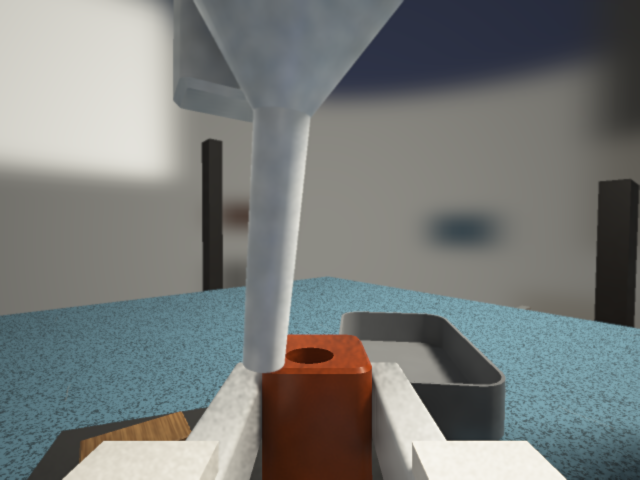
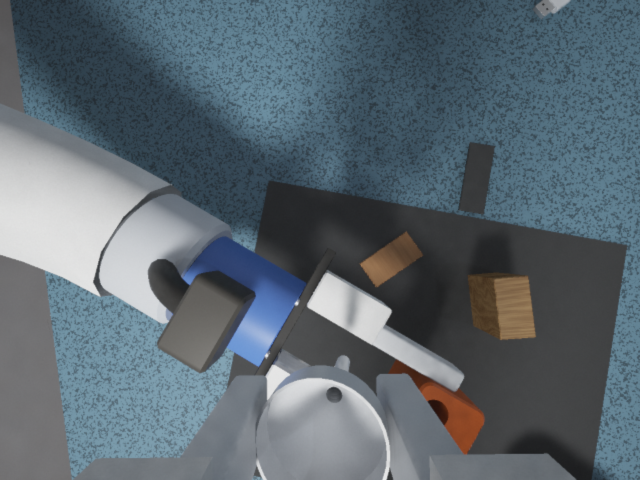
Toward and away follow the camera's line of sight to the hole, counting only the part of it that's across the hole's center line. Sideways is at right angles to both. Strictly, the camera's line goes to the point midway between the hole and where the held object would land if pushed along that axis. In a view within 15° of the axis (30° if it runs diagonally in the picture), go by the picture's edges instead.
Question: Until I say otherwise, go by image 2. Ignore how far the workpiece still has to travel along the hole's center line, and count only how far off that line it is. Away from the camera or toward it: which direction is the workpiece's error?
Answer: Toward the camera.
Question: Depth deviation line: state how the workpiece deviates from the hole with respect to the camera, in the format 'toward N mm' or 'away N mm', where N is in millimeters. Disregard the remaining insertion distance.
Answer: toward 53.4 mm
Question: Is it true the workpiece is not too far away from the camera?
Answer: Yes
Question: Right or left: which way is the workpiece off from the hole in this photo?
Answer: It's off to the left.
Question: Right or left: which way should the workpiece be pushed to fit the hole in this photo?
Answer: It should be pushed to the right.
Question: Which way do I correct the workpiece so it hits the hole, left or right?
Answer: right
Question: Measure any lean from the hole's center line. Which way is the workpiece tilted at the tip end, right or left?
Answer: Right
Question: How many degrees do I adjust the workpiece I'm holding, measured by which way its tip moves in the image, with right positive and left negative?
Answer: -9°
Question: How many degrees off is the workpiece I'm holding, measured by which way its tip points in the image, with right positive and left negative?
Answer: 9°
